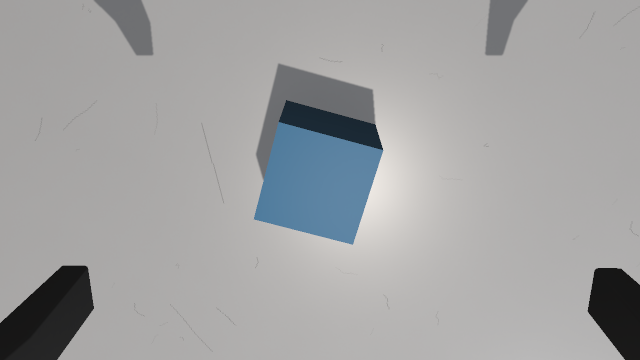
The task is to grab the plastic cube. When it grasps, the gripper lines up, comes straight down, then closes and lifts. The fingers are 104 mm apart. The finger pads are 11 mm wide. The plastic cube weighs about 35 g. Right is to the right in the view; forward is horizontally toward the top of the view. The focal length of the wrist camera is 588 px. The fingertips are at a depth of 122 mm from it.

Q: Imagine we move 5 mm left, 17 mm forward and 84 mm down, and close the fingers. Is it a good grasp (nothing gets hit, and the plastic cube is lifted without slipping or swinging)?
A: No

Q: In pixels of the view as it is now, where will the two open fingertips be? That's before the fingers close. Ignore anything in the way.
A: [165, 118] and [476, 118]
